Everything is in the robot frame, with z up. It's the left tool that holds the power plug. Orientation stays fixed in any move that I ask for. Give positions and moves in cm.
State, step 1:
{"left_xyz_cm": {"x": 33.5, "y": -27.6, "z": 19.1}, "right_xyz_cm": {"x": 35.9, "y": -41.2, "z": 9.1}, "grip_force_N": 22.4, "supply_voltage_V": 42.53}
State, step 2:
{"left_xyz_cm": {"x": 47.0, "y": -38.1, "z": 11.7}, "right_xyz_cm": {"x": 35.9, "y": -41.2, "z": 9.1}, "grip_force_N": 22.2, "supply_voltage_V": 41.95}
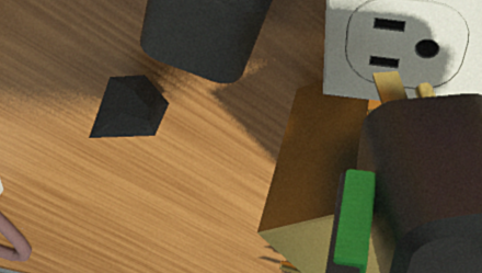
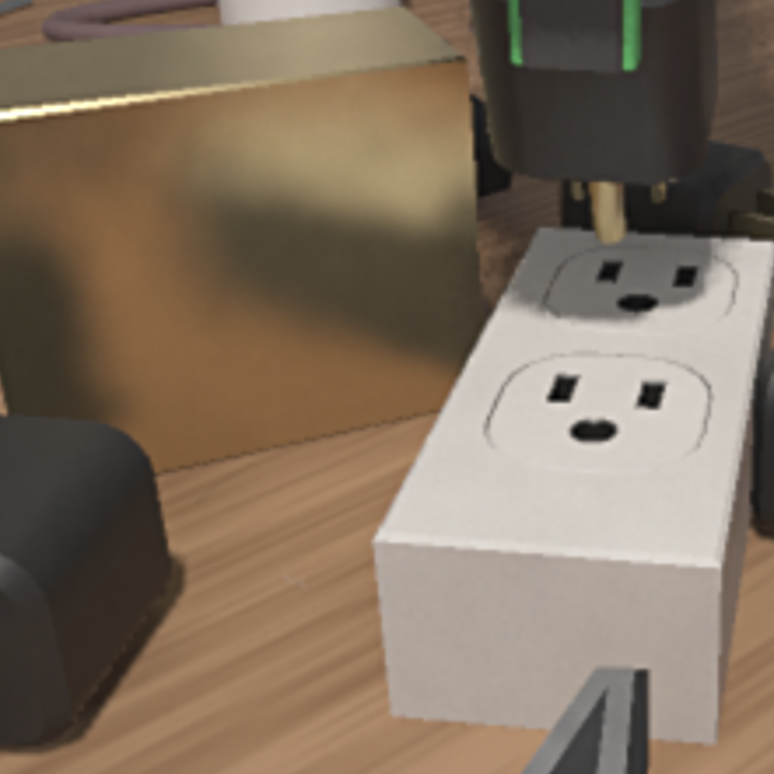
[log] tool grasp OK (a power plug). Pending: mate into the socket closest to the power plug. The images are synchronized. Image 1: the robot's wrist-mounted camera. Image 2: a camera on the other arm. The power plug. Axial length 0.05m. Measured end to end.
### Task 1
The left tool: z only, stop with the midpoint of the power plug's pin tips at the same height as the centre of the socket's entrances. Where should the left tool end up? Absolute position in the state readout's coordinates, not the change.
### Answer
{"x": 47.0, "y": -38.1, "z": 10.4}
